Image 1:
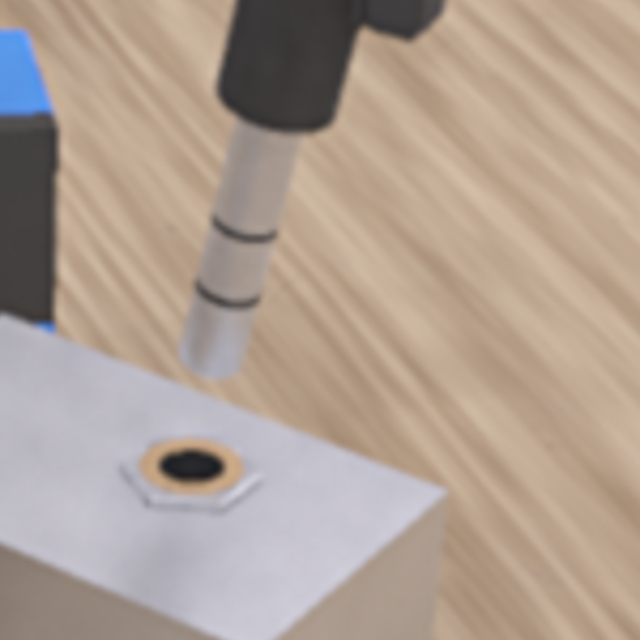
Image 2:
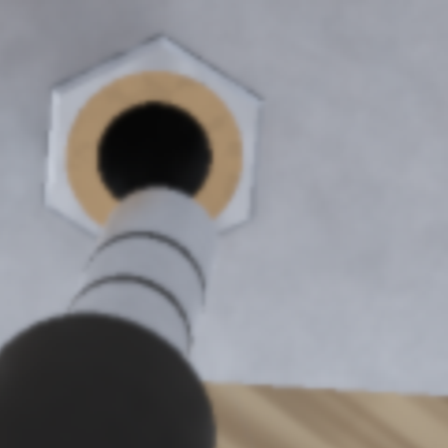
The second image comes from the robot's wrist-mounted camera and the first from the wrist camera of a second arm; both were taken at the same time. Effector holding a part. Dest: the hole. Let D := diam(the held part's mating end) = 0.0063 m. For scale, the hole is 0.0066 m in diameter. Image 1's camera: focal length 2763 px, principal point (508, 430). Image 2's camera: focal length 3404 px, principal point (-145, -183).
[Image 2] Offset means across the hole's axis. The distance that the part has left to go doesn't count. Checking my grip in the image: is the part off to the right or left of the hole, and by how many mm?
Left, 1 mm
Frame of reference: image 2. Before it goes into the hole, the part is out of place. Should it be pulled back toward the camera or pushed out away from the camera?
Pulled back
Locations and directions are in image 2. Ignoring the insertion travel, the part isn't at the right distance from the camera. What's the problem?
It's too far from the camera.
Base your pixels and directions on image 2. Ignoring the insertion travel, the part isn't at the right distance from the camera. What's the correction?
Bring it closer to the camera.
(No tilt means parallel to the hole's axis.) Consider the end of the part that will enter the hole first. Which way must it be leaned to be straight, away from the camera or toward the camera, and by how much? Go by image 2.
Toward the camera, 3°
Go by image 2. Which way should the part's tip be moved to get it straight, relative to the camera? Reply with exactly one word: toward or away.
toward
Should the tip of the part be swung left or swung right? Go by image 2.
It should be swung left.
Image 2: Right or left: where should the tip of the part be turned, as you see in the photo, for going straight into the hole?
left
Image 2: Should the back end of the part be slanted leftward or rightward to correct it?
It should be slanted rightward.
